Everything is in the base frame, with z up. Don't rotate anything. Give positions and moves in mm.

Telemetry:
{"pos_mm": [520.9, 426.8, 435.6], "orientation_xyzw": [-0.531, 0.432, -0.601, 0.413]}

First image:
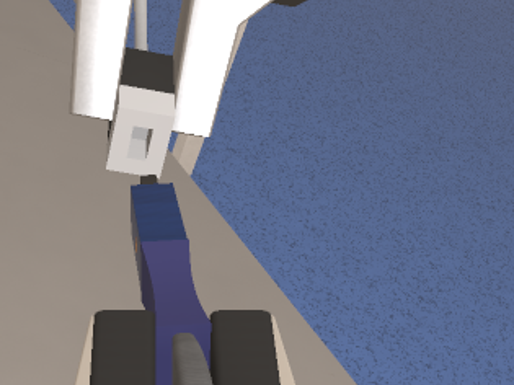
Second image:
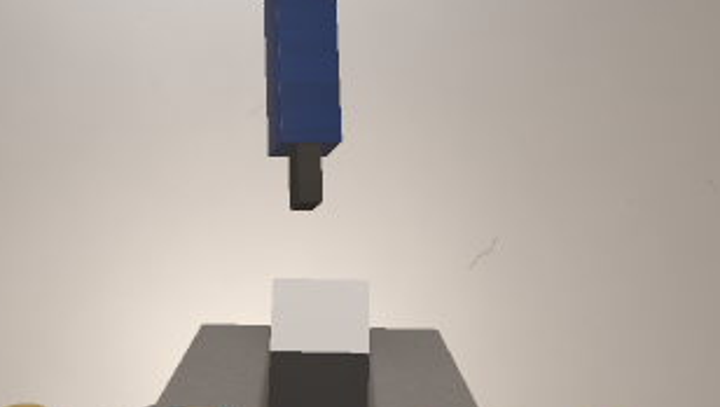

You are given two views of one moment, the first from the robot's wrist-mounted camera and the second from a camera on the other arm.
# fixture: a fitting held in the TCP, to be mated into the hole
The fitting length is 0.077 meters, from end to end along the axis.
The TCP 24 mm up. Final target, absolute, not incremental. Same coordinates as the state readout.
[520.9, 426.8, 459.6]
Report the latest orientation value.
[-0.531, 0.432, -0.601, 0.413]
